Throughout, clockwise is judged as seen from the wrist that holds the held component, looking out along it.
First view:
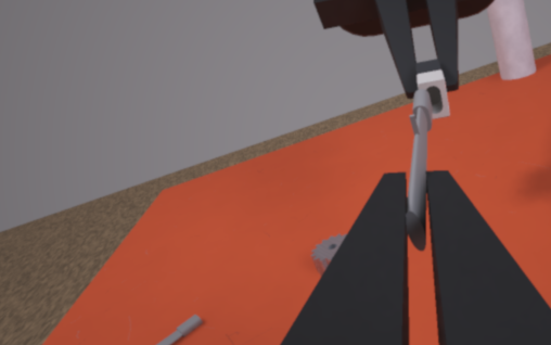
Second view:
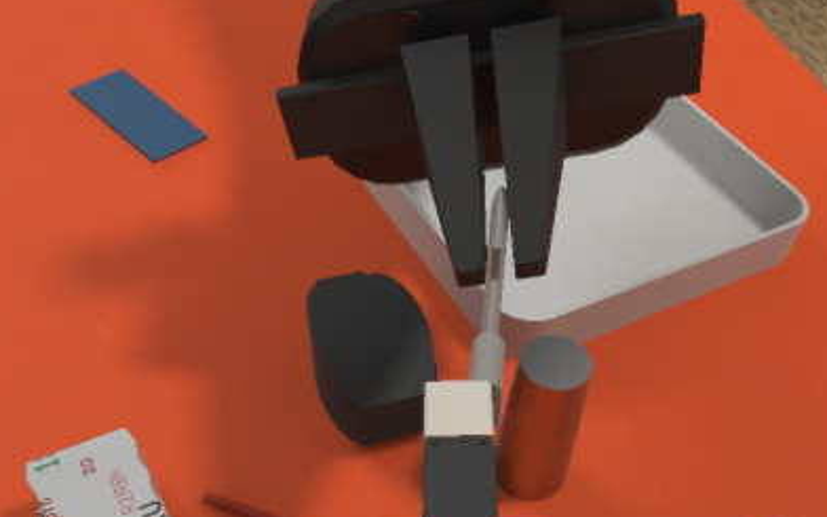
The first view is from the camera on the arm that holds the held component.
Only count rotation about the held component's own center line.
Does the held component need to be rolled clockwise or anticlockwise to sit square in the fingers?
clockwise
